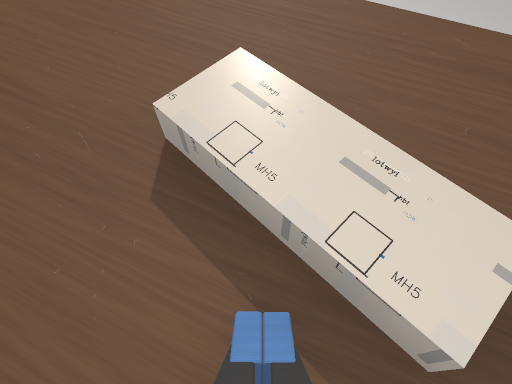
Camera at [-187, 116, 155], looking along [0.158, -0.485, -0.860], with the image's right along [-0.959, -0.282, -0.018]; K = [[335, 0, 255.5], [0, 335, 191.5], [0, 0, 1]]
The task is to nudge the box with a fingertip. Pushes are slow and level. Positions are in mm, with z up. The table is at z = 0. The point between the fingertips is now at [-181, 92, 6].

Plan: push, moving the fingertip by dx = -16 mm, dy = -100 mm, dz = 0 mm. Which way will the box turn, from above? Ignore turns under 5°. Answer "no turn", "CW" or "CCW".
CCW

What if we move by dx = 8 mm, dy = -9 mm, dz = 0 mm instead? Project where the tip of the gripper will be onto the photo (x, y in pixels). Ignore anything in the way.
[251, 296]
